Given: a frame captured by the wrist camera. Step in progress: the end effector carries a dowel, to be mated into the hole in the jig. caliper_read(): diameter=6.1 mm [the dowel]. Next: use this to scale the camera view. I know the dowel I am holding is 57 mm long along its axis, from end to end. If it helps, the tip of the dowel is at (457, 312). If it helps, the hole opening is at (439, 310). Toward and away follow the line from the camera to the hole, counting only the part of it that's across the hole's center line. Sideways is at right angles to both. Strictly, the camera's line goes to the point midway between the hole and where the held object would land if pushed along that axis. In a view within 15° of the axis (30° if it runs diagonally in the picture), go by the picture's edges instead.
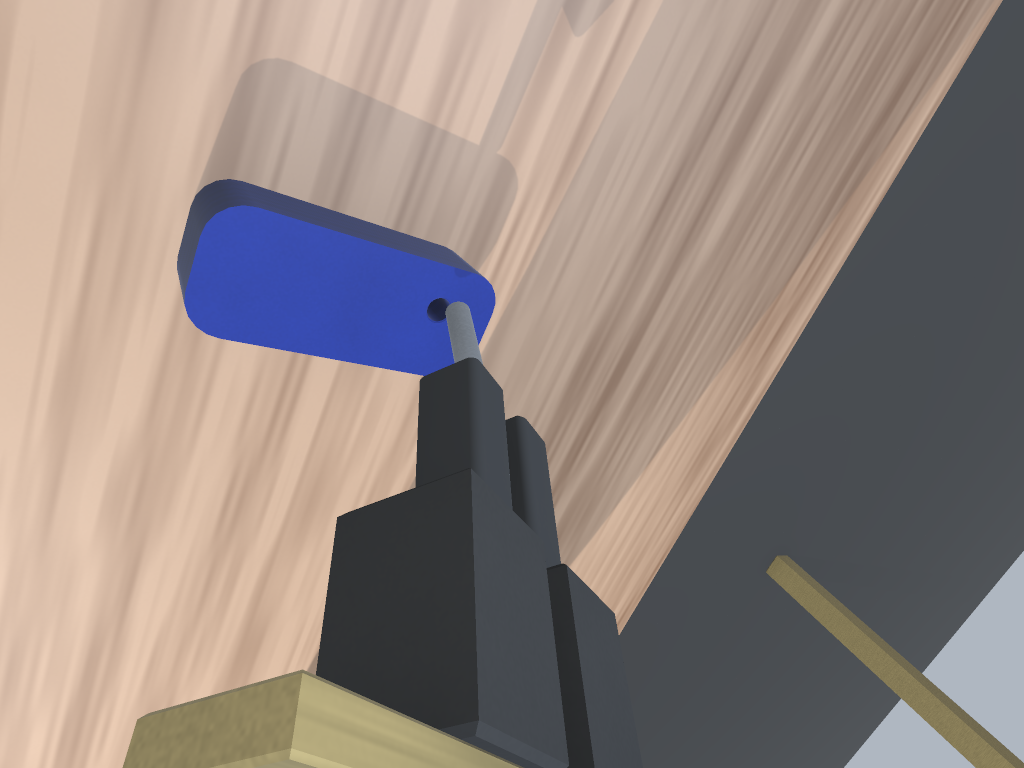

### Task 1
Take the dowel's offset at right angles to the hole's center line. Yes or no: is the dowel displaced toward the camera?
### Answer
Yes
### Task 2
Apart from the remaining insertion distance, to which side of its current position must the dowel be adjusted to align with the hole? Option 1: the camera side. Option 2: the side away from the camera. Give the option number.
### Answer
2
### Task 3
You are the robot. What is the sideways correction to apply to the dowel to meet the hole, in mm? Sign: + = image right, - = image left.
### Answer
-3 mm
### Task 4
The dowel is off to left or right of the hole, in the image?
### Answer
Right
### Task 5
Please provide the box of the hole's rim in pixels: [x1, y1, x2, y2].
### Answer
[427, 298, 451, 321]
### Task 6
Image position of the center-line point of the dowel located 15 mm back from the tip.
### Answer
(465, 346)
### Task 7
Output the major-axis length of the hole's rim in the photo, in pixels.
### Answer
25 px
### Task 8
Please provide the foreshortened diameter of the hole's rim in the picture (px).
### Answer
21 px
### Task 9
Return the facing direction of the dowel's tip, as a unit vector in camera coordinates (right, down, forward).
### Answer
[-0.17, -0.61, 0.78]
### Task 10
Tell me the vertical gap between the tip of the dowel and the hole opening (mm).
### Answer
8 mm
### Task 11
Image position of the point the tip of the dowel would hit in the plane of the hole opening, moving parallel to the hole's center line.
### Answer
(445, 299)
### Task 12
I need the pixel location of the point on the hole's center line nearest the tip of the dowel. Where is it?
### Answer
(451, 323)
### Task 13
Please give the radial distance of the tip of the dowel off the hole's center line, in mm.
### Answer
3 mm
